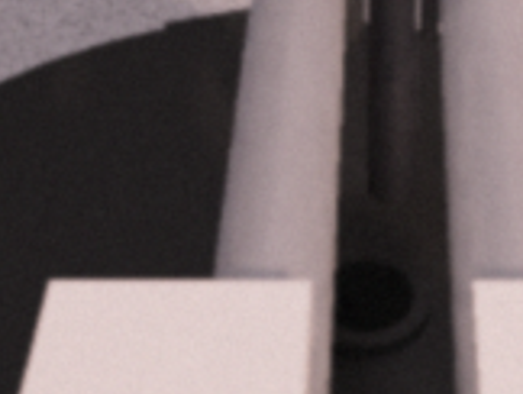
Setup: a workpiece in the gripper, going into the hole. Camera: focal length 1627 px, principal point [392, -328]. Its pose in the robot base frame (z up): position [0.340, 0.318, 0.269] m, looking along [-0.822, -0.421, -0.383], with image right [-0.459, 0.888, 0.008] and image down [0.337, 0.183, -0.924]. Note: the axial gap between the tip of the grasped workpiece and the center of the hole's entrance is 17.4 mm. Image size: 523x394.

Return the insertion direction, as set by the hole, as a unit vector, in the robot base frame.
[0.00, 0.00, -1.00]
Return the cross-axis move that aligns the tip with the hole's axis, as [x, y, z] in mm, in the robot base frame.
[1.4, -2.9, 0.0]
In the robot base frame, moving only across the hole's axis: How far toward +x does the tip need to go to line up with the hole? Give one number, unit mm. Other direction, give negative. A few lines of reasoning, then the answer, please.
Move to the right ≈ -3.2 mm, along [-0.46, 0.89, 0.00]
Move further from the camera ≈ 0.1 mm, along [-0.89, -0.46, 0.00]
x: -3.2 × -0.46 + 0.1 × -0.89 = 1.4 mm
Final answer: 1.4
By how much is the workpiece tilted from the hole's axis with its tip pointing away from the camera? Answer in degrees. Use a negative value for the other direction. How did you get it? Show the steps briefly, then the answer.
If it were straight, the workpiece would be seen about 50° from end-on
It's seen about 49° from end-on
Its top leans 50 - 49 = 1° nearer to the camera, so its tip points further from the camera
Final answer: 1
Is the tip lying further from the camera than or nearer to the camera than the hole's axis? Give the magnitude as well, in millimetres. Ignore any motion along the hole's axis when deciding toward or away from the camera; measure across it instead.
nearer, 0.1 mm
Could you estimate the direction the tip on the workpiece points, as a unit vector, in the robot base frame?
[-0.03, 0.00, -1.00]
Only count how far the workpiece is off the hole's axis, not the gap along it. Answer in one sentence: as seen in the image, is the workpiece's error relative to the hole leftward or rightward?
Its error is rightward.
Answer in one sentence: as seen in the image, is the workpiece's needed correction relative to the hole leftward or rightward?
Its needed correction is leftward.
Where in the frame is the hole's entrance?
[366, 295]
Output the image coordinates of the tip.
[392, 187]
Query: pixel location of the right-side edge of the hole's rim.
[415, 295]
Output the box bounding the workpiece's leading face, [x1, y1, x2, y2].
[367, 170, 416, 204]
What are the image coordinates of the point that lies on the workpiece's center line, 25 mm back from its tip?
[392, 20]
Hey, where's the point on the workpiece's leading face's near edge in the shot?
[392, 204]
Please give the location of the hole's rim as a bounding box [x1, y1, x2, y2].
[316, 260, 414, 332]
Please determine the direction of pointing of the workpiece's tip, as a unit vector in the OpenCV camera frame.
[0.00, 0.91, 0.41]
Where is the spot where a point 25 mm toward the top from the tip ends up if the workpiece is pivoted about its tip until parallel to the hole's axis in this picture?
[393, 17]
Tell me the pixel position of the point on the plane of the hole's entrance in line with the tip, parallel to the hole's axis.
[390, 296]
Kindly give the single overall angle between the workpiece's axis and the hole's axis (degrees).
2°
